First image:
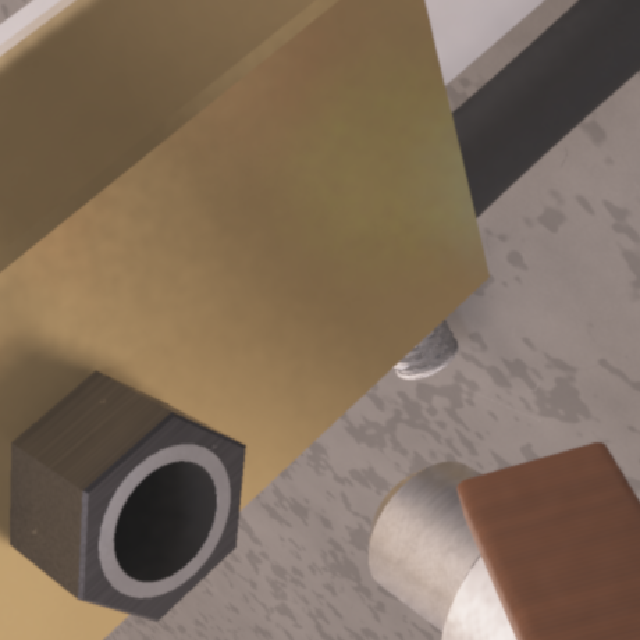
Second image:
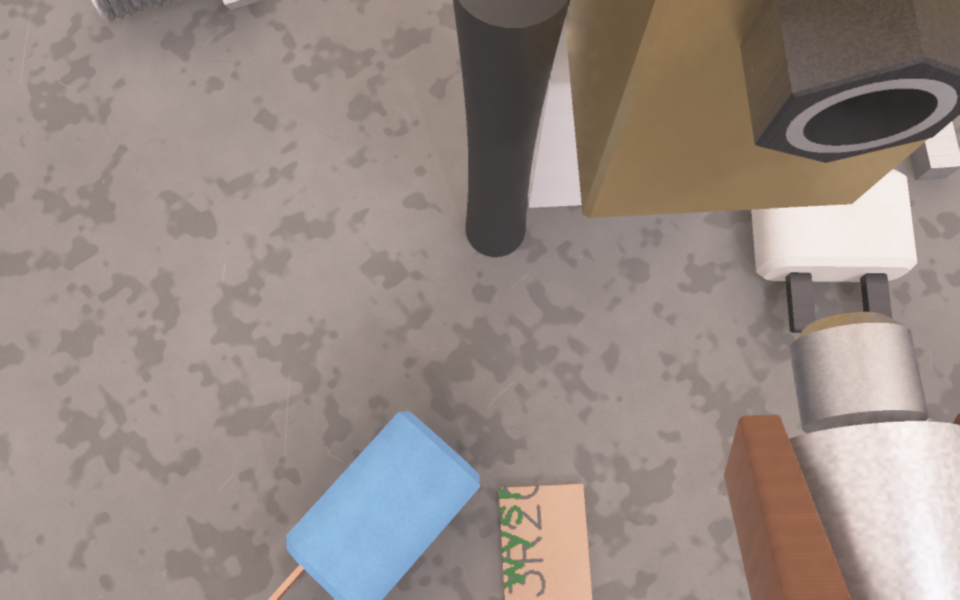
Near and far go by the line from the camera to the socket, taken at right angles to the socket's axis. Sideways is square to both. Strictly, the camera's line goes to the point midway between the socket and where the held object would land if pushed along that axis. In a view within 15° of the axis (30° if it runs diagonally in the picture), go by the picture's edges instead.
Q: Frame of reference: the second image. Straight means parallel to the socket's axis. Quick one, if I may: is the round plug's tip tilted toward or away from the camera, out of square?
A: Away
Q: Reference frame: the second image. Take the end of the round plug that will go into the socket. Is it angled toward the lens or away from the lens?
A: Away from the lens
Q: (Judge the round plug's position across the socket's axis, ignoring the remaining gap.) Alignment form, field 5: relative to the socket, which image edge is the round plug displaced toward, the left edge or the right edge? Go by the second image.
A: Left edge
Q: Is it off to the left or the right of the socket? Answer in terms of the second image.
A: left
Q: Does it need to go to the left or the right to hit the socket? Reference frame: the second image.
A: right
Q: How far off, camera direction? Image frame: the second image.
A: 12.3 mm too far from the camera.
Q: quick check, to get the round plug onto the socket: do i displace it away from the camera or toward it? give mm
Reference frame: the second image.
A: toward the camera, 12.3 mm
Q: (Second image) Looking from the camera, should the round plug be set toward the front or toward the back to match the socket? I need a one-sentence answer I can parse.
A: It should be set toward the front.
